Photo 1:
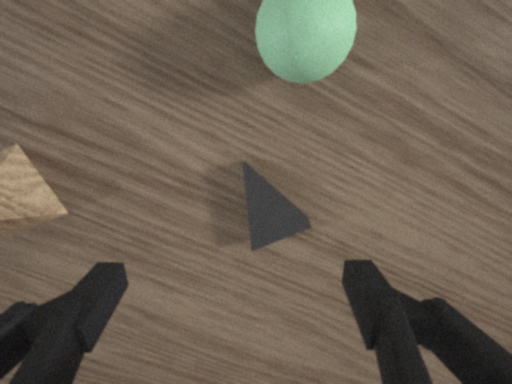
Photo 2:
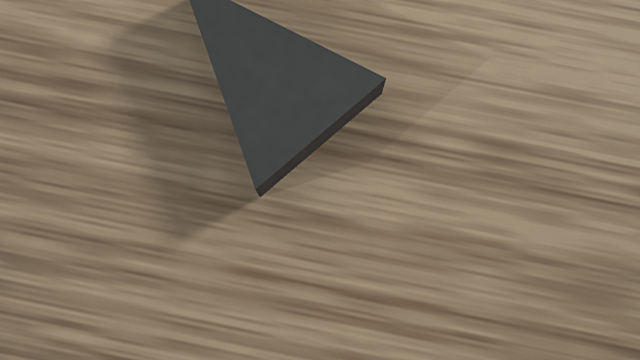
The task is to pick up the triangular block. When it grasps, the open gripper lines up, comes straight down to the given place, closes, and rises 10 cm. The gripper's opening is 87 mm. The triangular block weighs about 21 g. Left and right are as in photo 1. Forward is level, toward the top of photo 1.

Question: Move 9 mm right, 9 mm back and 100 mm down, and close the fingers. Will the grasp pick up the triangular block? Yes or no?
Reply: Yes

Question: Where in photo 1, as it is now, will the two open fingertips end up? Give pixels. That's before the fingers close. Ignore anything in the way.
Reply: (196, 192) and (318, 190)
